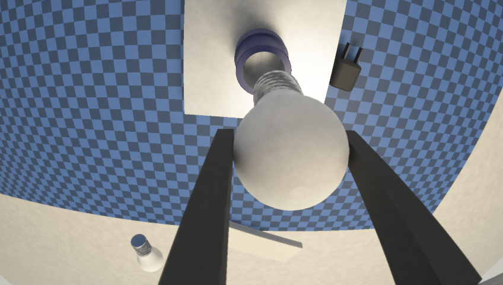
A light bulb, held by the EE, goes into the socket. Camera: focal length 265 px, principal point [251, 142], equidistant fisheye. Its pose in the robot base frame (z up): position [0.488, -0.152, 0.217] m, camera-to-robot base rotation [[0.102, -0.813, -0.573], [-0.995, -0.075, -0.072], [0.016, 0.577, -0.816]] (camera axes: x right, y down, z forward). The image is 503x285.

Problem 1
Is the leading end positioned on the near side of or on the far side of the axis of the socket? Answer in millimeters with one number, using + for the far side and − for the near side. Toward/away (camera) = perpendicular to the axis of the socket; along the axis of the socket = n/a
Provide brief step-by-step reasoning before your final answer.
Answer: Leading end at [276, 91], socket at [263, 72]
Gap along the axis ≈ 25.4 mm
Pushed straight in, it lands at [272, 74]
Its miss has a component of 4.5 px to the far side
Scale that way ≈ 1.49 px/mm
Offset = 4.5 / 1.49 = 3.0 mm
=> 3.0
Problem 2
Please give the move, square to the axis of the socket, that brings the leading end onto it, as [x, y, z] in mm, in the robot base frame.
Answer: [1.3, 5.6, 0.0]
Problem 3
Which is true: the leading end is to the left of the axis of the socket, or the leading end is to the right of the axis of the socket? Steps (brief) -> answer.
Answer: Leading end at [276, 91], socket at [263, 72]
Gap along the axis ≈ 25.4 mm
Pushed straight in, it lands at [272, 74]
Its miss has a component of 7.9 px right
Scale that way ≈ 1.61 px/mm
Offset = 7.9 / 1.61 = 4.9 mm
=> right
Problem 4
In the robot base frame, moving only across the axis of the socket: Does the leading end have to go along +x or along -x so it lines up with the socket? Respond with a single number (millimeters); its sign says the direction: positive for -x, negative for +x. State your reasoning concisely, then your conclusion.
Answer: Move right ≈ -4.9 mm, along [0.32, -0.95, 0.00]
Move to the far side ≈ -3.0 mm, along [-0.95, -0.32, 0.00]
x: -4.9 × 0.32 + -3.0 × -0.95 = 1.3 mm
=> -1.3
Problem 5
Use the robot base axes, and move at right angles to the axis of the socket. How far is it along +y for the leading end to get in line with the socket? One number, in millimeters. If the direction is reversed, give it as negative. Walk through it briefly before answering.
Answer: Move right ≈ -4.9 mm, along [0.32, -0.95, 0.00]
Move to the far side ≈ -3.0 mm, along [-0.95, -0.32, 0.00]
y: -4.9 × -0.95 + -3.0 × -0.32 = 5.6 mm
=> 5.6
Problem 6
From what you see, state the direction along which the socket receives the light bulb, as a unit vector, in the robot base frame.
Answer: [0.00, 0.00, -1.00]
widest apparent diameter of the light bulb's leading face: 43 px
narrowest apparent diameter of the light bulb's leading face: 39 px
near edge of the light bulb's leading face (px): [272, 71]
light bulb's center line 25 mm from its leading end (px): [282, 113]
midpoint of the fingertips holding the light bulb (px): [287, 135]
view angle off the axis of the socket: 20 degrees
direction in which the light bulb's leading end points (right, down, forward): [-0.02, -0.58, 0.82]
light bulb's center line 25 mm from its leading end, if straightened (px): [282, 113]
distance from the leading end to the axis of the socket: 5.8 mm
